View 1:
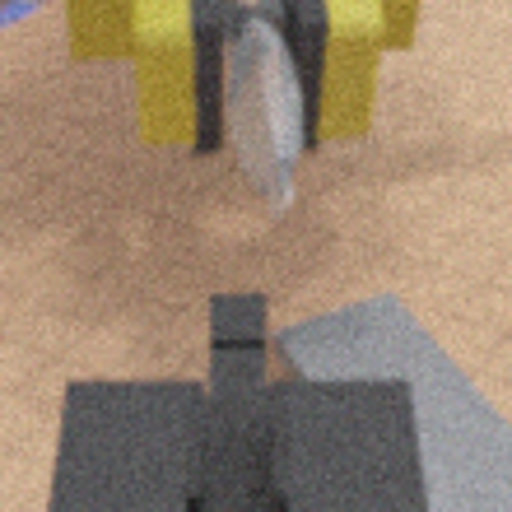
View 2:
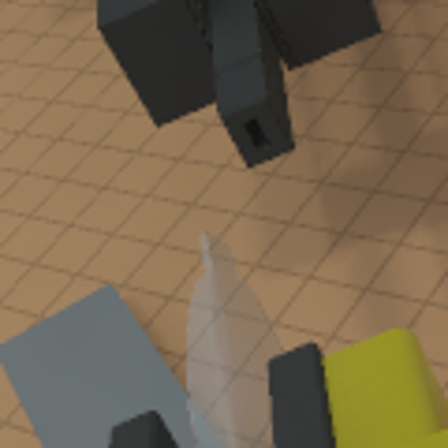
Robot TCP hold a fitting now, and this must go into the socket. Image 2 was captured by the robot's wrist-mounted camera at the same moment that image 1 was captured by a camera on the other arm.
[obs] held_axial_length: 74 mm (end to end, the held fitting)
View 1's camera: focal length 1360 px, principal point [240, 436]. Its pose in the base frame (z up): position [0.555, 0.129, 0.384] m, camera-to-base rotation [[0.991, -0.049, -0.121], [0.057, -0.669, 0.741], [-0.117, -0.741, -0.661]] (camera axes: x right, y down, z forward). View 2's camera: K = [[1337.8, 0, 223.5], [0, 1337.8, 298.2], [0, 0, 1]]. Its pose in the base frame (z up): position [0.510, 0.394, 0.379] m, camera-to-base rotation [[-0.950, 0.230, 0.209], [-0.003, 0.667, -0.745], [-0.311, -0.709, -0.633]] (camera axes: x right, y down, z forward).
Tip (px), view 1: [283, 210]
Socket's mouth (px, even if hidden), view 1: [238, 322]
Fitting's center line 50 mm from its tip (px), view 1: [251, 40]
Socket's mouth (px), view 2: [257, 134]
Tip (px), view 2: [215, 242]
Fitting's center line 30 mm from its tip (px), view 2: [252, 432]
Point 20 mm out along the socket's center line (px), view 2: [269, 233]
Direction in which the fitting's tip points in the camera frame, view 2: [-0.12, -0.63, 0.77]
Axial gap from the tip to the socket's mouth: 20.8 mm
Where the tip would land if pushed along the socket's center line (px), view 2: [207, 139]
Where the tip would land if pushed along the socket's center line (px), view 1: [287, 308]
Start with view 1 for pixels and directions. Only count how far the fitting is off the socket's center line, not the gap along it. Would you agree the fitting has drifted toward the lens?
Yes
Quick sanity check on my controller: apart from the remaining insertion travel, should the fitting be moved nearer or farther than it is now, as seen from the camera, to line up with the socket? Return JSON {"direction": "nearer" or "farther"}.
{"direction": "farther"}
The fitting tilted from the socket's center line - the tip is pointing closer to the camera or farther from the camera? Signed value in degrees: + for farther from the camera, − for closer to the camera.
-0.9
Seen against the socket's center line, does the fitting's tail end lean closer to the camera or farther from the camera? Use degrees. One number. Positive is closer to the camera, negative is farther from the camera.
-0.9
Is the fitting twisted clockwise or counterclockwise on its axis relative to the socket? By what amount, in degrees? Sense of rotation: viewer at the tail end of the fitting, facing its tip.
Hard to tell from this view: probably between 18.0° counterclockwise and 52.0° counterclockwise. I'd look again from closer, or from another side.
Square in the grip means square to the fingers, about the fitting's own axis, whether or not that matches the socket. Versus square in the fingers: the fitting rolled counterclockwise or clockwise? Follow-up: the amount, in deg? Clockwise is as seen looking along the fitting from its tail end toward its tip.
Hard to tell from this view: probably between 14.0° counterclockwise and 48.0° counterclockwise. A closer look or another angle would help.
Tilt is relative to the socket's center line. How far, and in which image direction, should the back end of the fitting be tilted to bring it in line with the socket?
4.4° to the right
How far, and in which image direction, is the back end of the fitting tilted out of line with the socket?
4.4° to the left
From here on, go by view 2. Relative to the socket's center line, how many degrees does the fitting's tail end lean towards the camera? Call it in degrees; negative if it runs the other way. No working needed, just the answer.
0.5
